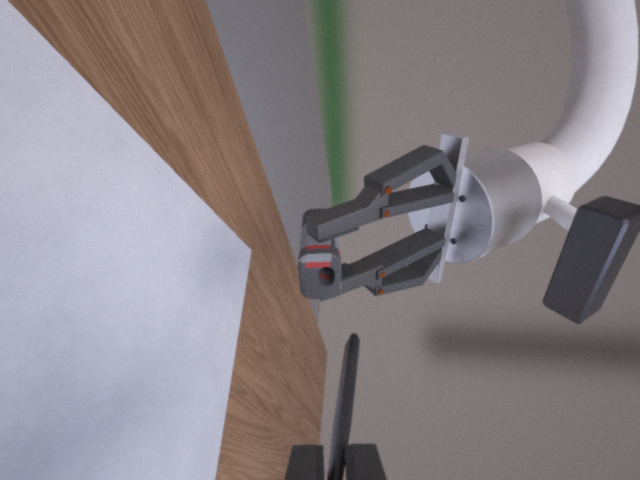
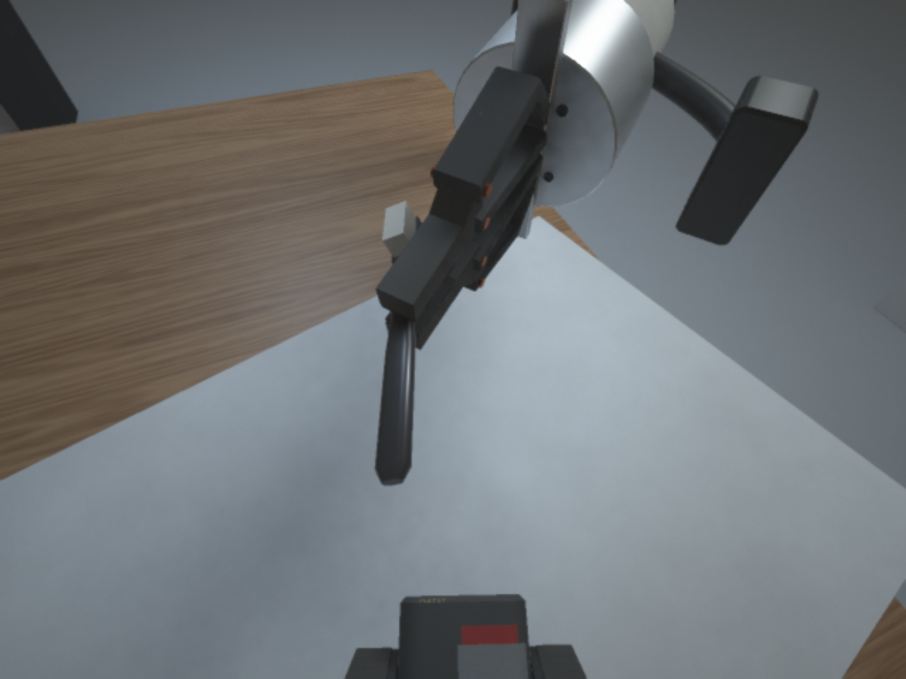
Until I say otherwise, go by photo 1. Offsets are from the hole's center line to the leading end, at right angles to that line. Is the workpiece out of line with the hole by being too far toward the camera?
No

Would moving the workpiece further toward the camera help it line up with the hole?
Yes

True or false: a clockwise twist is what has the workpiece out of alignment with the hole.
True

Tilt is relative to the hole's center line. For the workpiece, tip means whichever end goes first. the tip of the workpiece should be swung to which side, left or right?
left

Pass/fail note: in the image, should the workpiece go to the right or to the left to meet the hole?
To the left

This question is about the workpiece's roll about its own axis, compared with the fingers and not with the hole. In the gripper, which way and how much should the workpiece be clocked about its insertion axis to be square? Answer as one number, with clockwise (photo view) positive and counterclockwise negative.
-22°
